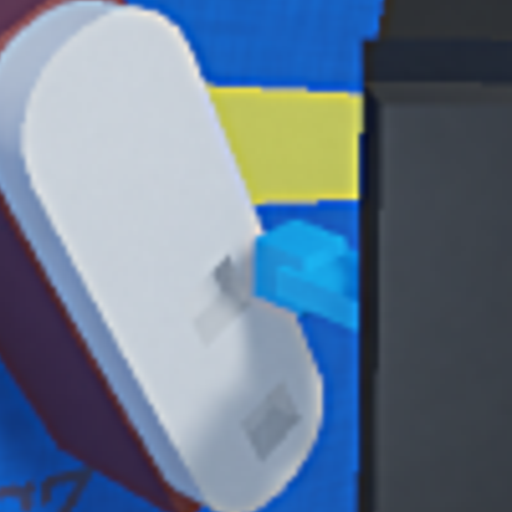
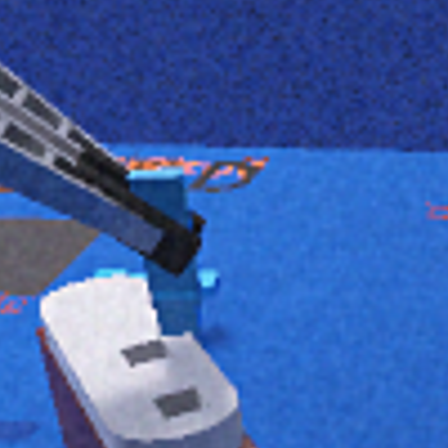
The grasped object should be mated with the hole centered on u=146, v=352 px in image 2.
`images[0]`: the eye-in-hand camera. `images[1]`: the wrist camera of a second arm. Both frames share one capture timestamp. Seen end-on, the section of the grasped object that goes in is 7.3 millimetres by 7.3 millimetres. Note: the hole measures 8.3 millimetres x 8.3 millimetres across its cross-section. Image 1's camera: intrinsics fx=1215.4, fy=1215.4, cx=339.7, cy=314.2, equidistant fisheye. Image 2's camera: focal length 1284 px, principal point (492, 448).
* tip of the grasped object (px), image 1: (272, 256)
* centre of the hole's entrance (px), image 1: (216, 301)
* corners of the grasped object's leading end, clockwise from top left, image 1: (251, 237), (293, 218), (292, 273), (251, 294)
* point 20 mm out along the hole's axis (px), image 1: (348, 356)
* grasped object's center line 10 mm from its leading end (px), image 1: (338, 283)
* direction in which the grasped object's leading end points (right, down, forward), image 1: [-0.77, -0.33, 0.55]
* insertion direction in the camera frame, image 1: [-0.76, -0.30, 0.58]
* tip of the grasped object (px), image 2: (181, 326)
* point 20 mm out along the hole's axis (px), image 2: (126, 254)
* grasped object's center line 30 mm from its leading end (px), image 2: (157, 178)
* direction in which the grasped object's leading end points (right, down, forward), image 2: [0.01, 0.82, 0.57]
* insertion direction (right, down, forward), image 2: [0.03, 0.84, 0.53]
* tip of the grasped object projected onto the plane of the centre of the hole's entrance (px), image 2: (183, 339)
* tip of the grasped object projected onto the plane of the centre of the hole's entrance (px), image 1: (255, 249)

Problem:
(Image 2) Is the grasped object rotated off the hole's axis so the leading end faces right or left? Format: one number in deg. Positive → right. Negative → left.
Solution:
-1

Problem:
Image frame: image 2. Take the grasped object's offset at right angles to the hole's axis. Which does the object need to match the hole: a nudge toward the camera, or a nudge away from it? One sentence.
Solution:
It needs a nudge toward the camera.

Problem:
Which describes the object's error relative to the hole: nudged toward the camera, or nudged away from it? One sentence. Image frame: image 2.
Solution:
It's nudged away from the camera.

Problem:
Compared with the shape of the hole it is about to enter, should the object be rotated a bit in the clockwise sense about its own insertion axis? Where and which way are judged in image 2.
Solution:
No

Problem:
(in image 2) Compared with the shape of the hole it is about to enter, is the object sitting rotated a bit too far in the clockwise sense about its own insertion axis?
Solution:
Yes

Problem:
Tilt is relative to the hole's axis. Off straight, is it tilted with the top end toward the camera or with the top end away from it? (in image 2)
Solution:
Top toward

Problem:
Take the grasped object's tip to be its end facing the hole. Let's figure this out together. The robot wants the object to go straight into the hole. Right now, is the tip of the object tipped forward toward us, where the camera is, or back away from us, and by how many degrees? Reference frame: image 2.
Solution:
Back away from us, 3 degrees.

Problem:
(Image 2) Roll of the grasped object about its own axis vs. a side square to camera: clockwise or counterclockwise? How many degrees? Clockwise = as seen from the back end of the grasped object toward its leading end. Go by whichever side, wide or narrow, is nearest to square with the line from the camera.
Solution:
Unclear from this view: probably between 23° clockwise and 31° counterclockwise. A closer look or another angle would help.

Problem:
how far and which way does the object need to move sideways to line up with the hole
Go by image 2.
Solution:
7.3 mm left

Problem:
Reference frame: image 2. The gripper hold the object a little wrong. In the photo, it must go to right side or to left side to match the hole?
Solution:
Left side

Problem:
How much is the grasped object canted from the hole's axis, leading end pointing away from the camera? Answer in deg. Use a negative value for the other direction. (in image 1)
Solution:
-2

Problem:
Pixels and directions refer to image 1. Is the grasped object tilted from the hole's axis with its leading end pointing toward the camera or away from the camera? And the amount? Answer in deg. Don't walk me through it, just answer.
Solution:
toward, 2°
